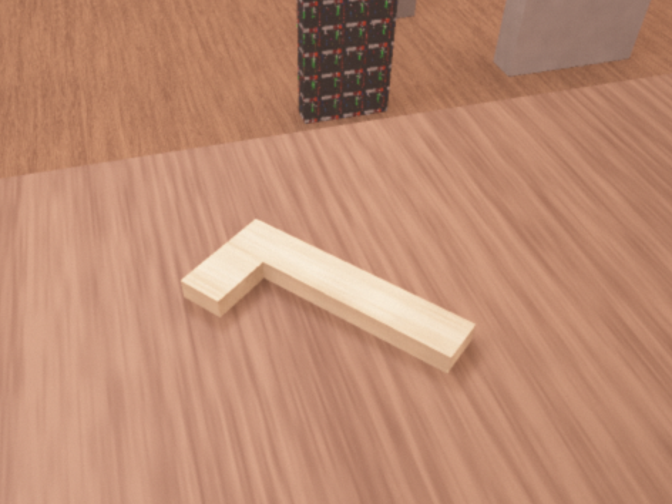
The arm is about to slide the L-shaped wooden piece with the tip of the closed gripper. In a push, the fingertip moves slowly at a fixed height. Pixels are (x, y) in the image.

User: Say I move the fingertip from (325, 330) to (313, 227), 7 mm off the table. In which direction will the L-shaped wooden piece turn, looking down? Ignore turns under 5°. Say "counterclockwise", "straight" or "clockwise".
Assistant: counterclockwise
